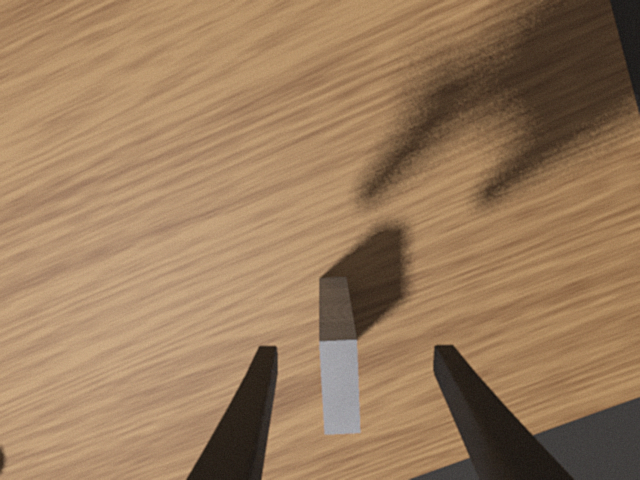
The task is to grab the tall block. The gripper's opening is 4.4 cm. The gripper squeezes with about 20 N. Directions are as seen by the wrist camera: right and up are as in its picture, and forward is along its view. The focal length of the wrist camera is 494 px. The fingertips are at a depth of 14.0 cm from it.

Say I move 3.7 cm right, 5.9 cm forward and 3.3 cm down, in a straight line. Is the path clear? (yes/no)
no

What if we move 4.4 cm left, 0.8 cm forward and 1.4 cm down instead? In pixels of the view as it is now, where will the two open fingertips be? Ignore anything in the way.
[134, 400] and [281, 399]

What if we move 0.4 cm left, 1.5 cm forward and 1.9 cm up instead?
[270, 285] and [410, 284]

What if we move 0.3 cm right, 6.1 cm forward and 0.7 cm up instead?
[298, 306] and [407, 305]

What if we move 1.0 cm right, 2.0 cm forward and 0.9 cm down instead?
[313, 372] and [449, 371]

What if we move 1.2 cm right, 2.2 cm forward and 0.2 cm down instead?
[319, 349] and [454, 348]

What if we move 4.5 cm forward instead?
[288, 329] and [405, 329]

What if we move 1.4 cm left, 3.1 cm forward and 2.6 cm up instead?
[246, 262] and [373, 262]

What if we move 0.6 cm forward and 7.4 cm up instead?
[279, 103] and [428, 102]
